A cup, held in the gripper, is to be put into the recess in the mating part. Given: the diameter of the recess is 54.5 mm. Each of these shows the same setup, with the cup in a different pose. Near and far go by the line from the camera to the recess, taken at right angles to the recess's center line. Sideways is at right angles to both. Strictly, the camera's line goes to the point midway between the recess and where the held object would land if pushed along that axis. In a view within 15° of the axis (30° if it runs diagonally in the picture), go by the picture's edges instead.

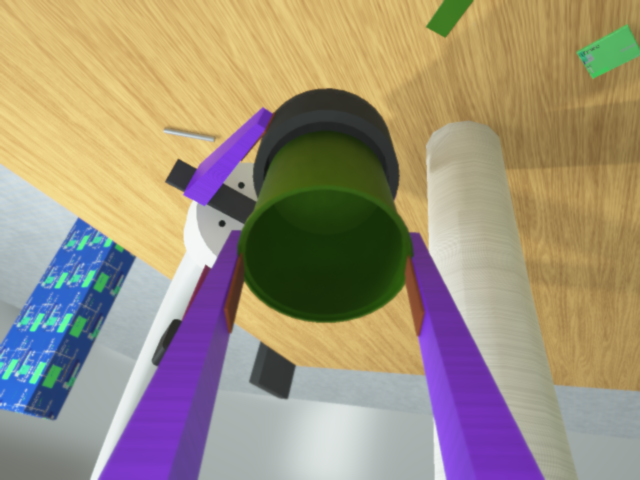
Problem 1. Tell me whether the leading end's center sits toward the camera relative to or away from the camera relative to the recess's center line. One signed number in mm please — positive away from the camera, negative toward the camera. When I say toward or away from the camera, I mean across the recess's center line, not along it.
0.0
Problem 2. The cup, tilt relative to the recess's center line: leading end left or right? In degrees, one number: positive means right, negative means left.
0.0

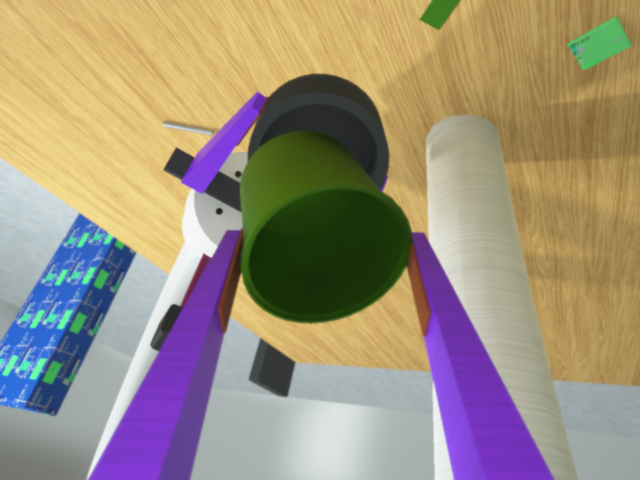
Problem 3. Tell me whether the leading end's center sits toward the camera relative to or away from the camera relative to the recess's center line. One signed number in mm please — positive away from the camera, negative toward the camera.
3.8
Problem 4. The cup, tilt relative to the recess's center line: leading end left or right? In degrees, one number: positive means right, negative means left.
-14.4

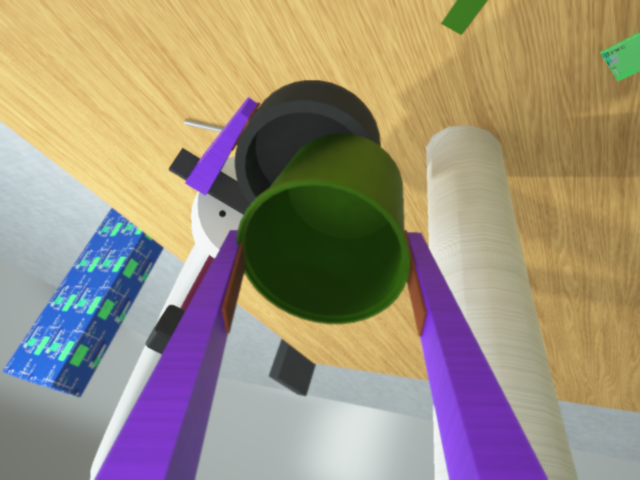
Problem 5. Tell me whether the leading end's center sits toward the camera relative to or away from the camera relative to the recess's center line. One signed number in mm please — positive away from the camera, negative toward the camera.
1.7
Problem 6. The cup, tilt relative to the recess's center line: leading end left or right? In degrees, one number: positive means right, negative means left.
5.3

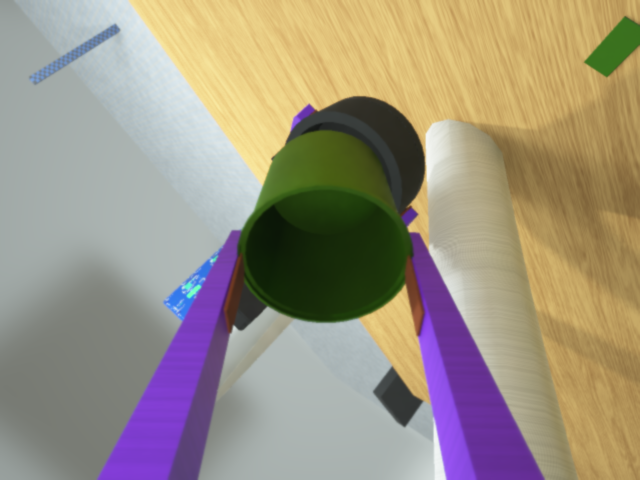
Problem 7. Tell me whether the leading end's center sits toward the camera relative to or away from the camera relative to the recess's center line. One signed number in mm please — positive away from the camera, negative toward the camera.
-5.8
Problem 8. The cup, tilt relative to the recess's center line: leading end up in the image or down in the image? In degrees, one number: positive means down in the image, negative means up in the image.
-23.3

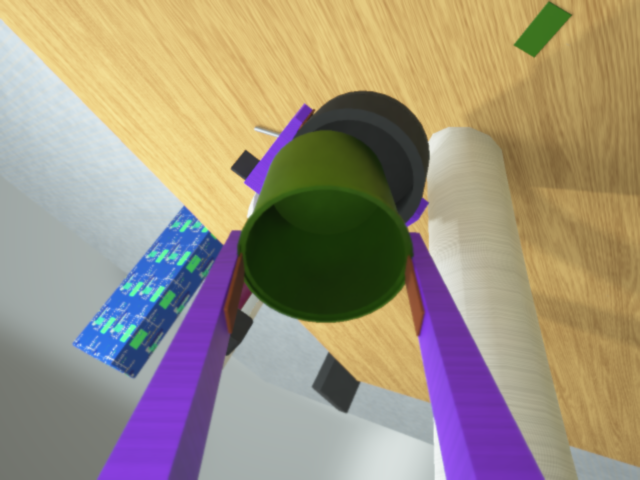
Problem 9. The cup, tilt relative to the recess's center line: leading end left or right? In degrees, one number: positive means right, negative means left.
-14.9
